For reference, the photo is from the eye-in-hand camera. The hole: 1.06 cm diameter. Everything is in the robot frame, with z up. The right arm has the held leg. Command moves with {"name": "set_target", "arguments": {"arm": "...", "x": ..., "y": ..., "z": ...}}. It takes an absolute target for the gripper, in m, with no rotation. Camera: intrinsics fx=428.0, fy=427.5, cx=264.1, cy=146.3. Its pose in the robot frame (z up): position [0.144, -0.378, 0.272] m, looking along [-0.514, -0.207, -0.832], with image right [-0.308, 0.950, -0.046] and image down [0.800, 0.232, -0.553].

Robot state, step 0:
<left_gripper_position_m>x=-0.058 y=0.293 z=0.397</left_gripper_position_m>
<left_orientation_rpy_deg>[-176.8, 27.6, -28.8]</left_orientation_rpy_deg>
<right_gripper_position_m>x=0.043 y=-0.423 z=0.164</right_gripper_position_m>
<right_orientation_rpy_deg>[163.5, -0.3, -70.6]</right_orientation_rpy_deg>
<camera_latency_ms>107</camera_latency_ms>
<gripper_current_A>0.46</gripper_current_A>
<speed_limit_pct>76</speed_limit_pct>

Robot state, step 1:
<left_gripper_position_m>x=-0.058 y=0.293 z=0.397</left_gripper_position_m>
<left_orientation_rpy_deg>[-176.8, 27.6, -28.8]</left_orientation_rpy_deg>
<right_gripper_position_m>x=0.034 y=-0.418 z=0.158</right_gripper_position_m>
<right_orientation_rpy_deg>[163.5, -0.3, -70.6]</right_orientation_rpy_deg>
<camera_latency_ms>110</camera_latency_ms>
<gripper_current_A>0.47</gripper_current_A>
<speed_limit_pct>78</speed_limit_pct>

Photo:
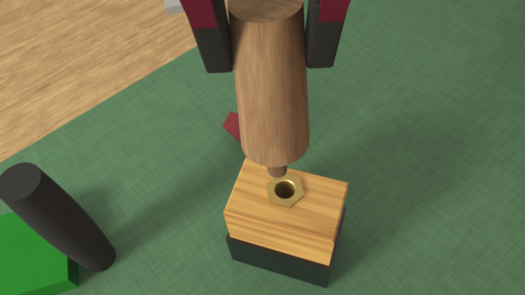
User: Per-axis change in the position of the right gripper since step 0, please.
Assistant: x=-0.009 y=0.005 z=-0.006
